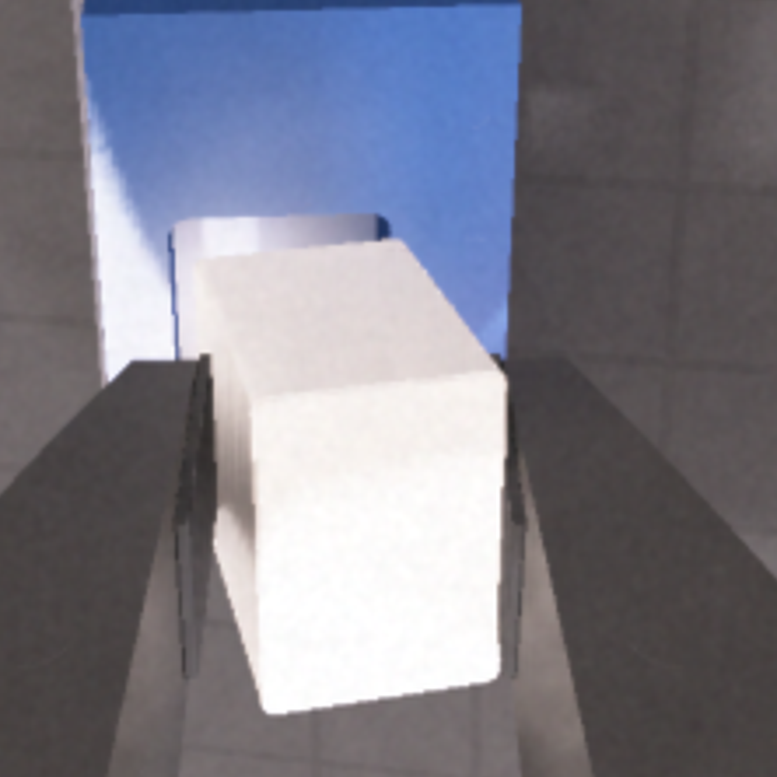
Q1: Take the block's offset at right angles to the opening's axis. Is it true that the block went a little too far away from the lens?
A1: No
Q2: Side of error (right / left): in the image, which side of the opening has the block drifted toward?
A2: Right
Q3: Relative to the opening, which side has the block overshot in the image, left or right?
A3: Right
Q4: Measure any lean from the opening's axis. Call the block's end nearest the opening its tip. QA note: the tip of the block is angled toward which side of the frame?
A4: Left
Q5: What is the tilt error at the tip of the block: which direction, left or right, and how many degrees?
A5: Left, 9°
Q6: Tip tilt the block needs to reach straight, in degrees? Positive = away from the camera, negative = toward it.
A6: -3°
